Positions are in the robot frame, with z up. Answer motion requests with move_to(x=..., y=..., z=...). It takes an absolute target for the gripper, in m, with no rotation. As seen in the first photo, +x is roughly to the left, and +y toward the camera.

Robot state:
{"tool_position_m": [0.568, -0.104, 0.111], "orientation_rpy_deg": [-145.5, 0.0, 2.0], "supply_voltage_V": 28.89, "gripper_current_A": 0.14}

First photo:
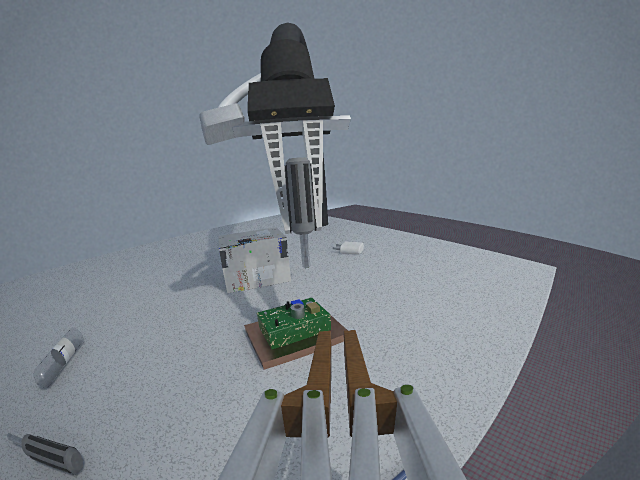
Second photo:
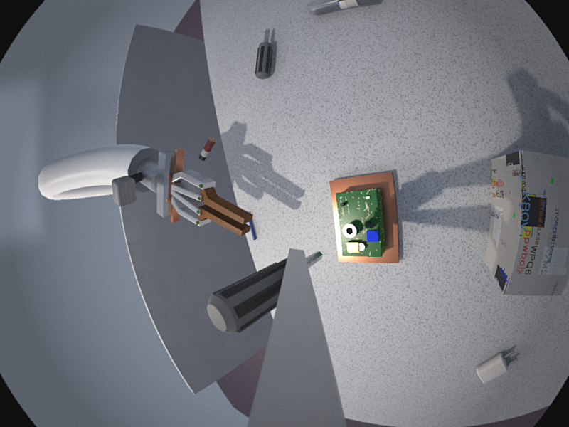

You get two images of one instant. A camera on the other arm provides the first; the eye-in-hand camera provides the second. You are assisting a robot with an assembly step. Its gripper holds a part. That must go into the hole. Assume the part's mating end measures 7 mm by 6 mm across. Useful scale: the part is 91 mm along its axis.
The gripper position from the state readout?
[0.568, -0.104, 0.111]

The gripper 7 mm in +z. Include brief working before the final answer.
Now at [0.568, -0.104, 0.111]
Move by [0.000, 0.000, 0.007]
x: 0.568 + 0.000 = 0.568
y: -0.104 + 0.000 = -0.104
z: 0.111 + 0.007 = 0.118
Final answer: move_to(x=0.568, y=-0.104, z=0.118)
